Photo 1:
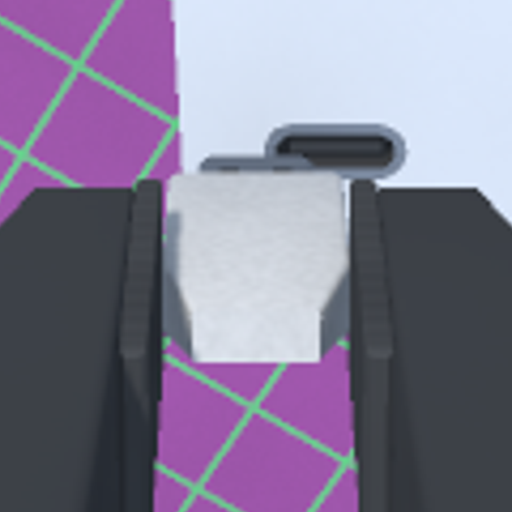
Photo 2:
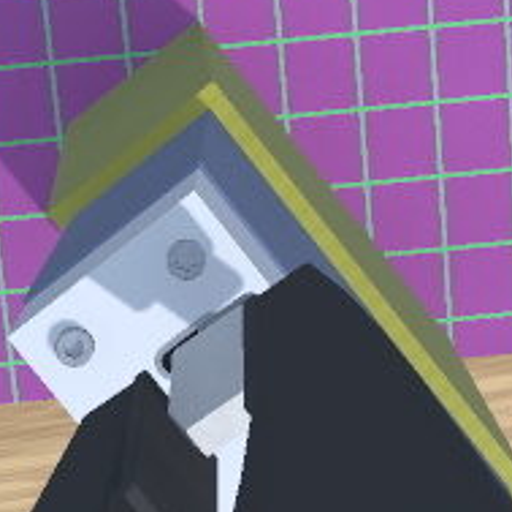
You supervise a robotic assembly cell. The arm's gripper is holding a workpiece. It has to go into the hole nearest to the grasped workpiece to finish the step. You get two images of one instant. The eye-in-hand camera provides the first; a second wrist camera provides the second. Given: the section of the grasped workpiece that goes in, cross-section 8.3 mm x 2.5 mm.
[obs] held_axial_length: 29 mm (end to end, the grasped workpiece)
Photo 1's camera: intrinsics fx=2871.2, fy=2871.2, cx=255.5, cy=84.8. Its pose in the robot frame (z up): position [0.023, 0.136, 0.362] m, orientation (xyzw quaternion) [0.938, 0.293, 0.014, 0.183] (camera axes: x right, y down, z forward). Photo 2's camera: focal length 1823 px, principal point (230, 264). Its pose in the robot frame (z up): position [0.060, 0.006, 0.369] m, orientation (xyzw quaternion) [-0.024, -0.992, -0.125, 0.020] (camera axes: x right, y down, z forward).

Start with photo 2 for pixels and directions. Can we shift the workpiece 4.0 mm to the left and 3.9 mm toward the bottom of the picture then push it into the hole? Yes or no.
No. Tilt the workpiece's rear end 8 degrees toward the top of the picture, pivoting on its tip. Roll it 2 degrees anticlockwise, as seen from its rear end. Then make that move, and guide it straight in.
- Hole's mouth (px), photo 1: (335, 151)
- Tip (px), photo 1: (256, 171)
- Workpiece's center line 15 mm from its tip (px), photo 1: (256, 250)
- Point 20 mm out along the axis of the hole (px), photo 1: (318, 290)
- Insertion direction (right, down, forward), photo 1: [0.08, -0.43, 0.90]
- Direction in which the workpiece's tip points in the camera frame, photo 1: [0.00, -0.32, 0.95]
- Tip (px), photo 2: (229, 316)
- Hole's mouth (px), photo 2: (194, 346)
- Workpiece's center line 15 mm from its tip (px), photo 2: (229, 366)
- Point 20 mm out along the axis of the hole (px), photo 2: (188, 390)
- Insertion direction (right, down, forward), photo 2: [0.01, -0.18, 0.98]
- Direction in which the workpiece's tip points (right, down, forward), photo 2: [0.00, -0.32, 0.95]
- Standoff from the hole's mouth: 2.0 mm
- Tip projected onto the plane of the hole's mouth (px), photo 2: (229, 312)
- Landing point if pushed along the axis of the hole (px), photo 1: (258, 158)
